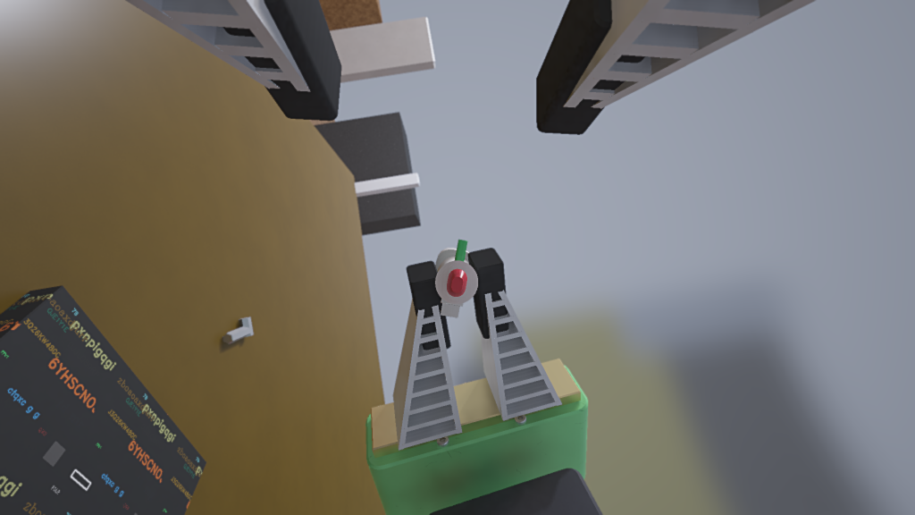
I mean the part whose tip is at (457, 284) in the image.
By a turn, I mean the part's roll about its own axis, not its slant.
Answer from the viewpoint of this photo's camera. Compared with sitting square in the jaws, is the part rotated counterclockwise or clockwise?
clockwise
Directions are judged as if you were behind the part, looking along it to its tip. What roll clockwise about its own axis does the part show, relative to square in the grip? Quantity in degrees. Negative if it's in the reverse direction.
-22
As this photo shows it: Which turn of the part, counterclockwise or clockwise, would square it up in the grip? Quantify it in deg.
22° counterclockwise
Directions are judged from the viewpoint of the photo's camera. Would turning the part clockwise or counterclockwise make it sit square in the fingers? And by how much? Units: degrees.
22° counterclockwise
